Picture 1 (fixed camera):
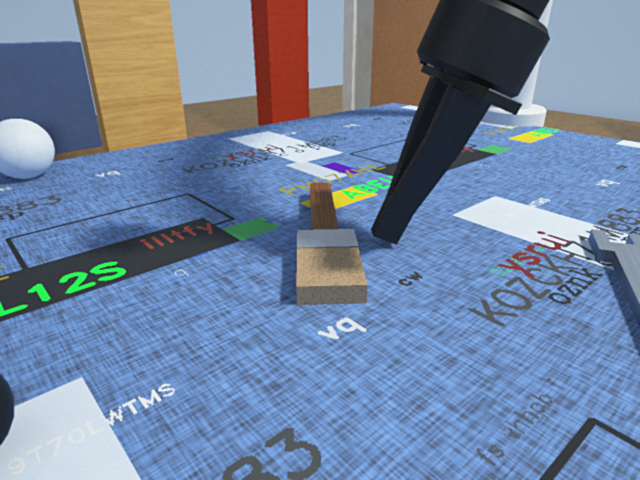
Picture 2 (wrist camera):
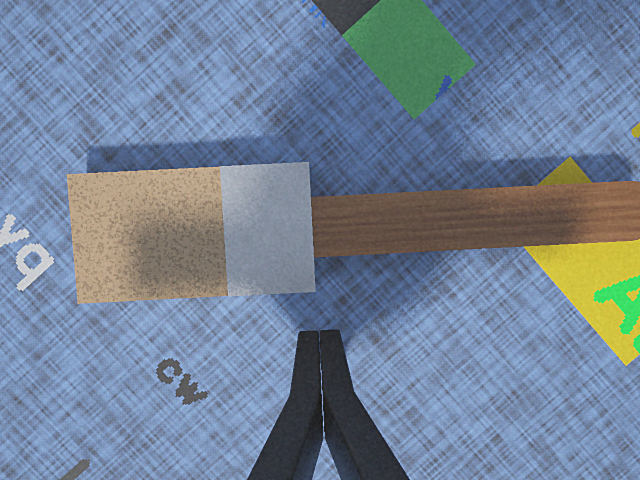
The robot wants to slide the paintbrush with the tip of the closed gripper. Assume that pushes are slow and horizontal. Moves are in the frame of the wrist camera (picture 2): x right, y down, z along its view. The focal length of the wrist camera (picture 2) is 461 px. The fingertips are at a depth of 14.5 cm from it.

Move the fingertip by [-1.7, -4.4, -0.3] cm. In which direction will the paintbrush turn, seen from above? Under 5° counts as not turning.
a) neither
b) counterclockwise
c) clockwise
c

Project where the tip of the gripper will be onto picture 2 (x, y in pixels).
[263, 212]
